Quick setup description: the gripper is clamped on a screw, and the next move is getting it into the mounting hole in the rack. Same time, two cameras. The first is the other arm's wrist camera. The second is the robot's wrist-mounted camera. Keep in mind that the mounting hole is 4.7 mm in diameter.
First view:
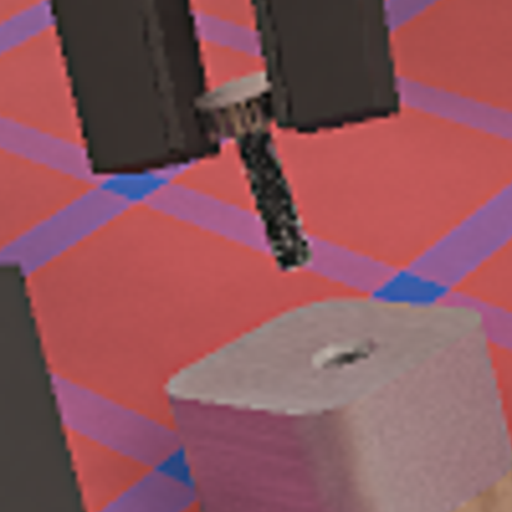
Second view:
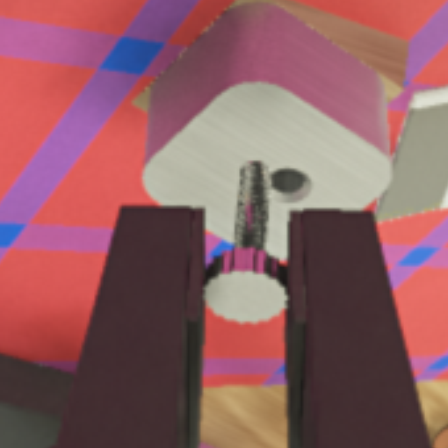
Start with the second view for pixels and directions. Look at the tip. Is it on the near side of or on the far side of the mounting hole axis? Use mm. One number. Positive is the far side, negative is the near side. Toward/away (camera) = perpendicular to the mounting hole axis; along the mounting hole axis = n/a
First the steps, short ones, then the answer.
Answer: The second view: tip at [256, 170], mounting hole at [287, 185]
The first view: tip at [295, 263], mounting hole at [343, 353]
Let g be the gap along the axis, d the offset away from the second view's camera, and s the offset to the right in the second view
s ≈ -3.9 mm
In the second view it looks -1.8 mm out along the axis: 0.7 g + 0.71 d + 0.01 s = -1.8
In the first view it looks 10.3 mm out along the axis: 0.94 g - 0.33 d - 0.05 s = 10.3
Solving: g = 7.3 mm, d = -9.7 mm
Final answer: -9.7

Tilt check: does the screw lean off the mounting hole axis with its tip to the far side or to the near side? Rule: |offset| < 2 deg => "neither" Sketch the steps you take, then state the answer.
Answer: If it were straight, the screw would be seen about 44° from end-on
It's seen about 47° from end-on
Its tail end leans 47 - 44 = 3° to the far side, so its tip points to the near side
Final answer: near side

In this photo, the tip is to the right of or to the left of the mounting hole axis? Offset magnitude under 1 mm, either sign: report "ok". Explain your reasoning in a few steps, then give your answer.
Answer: Tip at [256, 170], mounting hole at [287, 185]
Gap along the axis ≈ 7.3 mm
Pushed straight in, it lands at [256, 130]
Its miss has a component of 30.7 px left
Scale that way ≈ 7.85 px/mm
Offset = 30.7 / 7.85 = 3.9 mm
Final answer: left

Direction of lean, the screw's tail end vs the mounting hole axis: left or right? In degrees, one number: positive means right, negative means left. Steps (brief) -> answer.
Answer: Tip at [256, 170]
10 mm back along its center line: [250, 233]
If it were straight, that would be at [255, 230]
The difference has a component of 5.0 px left
At about 8.56 px/mm, that's 5.0 / 8.56 = 0.6 mm
Its tail end leans asin(0.6 / 10) = 3° that way, so its tip points right
Final answer: -3
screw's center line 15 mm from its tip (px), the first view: [250, 131]
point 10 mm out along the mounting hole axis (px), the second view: [288, 242]
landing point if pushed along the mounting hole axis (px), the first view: [312, 327]

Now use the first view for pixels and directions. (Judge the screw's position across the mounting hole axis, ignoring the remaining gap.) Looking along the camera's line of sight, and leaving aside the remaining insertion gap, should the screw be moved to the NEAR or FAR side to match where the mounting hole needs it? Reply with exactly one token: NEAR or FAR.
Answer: NEAR

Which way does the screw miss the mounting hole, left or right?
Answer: left

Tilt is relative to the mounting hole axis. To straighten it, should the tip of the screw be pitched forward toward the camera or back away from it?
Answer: The tip should be pitched forward toward the camera.

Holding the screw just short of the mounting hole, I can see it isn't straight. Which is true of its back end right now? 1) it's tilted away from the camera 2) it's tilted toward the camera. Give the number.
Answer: 2
